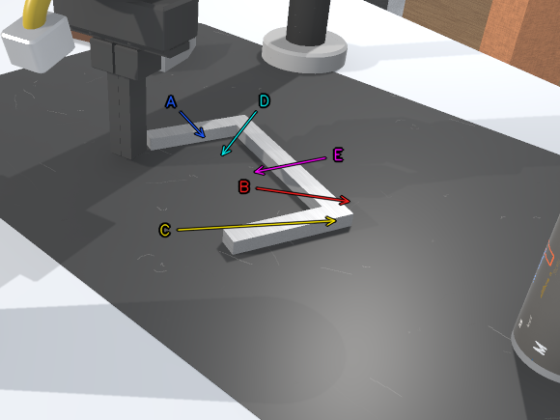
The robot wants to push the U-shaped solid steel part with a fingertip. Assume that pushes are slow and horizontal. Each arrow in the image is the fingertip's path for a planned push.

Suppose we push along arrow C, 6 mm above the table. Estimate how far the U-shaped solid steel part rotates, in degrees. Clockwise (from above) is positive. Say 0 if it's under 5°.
-30
